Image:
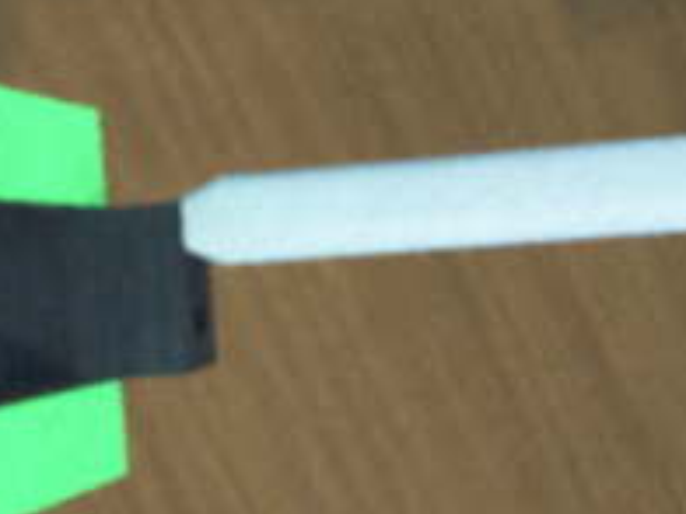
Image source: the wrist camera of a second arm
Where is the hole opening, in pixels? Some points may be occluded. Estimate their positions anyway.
(196, 286)

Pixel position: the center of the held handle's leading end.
(185, 223)

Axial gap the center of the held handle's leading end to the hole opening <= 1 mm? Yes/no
yes

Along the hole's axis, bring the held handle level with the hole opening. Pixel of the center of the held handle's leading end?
(181, 223)

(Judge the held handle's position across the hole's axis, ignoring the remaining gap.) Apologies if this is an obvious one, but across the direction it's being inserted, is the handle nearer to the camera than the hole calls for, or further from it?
nearer

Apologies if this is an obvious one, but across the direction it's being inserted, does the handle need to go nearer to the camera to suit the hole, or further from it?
further

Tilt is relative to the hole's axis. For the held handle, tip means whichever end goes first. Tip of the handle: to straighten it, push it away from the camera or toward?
Away

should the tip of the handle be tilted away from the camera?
yes

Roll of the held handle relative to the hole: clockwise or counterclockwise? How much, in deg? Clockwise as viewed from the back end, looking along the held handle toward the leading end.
16° clockwise

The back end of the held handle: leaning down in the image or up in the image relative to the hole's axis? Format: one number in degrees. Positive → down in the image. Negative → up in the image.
+1

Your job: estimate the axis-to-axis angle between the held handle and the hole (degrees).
7
